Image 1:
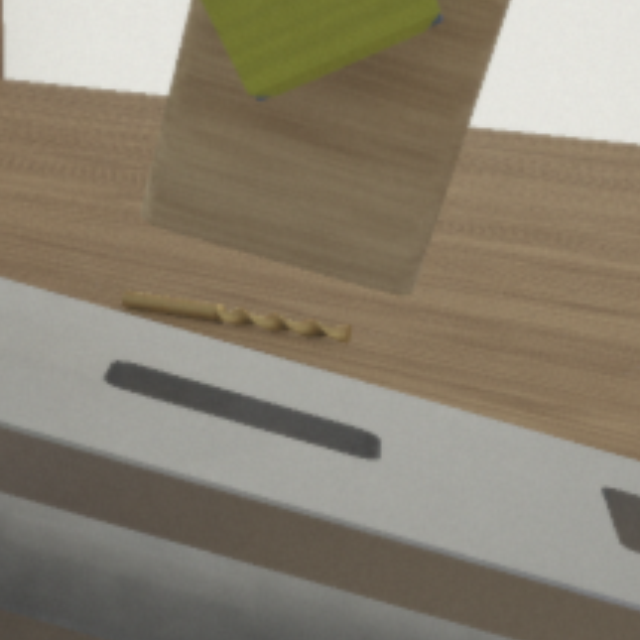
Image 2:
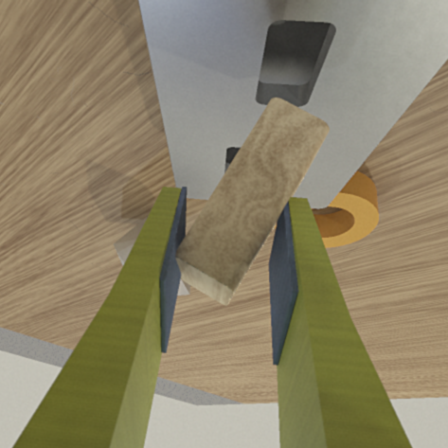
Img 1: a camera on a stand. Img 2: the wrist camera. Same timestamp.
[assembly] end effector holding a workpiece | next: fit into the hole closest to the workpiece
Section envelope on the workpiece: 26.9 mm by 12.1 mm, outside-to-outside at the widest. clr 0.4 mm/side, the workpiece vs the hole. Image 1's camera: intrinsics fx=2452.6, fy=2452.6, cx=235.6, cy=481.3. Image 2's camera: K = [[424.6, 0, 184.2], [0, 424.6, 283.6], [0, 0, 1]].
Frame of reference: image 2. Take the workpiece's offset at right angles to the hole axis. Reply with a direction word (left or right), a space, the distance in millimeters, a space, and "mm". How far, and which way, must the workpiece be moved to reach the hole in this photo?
left 0.7 mm
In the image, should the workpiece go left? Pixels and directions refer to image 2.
Yes
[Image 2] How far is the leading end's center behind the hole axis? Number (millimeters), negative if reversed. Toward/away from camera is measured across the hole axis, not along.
-1.1
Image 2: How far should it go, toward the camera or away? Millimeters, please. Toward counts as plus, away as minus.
-1.1 mm
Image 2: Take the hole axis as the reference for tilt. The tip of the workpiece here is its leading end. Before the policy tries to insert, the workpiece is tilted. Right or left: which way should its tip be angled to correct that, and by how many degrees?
Left, 25 degrees
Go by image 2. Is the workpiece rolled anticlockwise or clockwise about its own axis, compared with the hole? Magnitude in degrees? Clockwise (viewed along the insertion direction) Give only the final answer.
0 degrees
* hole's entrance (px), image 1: (244, 409)
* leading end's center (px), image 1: (284, 227)
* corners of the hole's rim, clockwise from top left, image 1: (114, 357), (380, 434), (380, 463), (99, 383)
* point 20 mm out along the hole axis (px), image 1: (301, 212)
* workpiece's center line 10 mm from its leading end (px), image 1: (308, 140)
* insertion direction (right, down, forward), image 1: [-0.27, 0.93, 0.25]
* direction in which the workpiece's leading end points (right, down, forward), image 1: [-0.22, 0.74, 0.64]
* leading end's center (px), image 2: (288, 145)
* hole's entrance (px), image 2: (290, 69)
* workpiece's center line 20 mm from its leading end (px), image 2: (239, 225)
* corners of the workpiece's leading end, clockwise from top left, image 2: (272, 93), (332, 124), (300, 184), (255, 160)
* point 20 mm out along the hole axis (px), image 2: (283, 156)
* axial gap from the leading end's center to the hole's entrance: 18.1 mm
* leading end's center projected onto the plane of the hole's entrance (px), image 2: (294, 66)
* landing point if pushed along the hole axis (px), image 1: (233, 404)
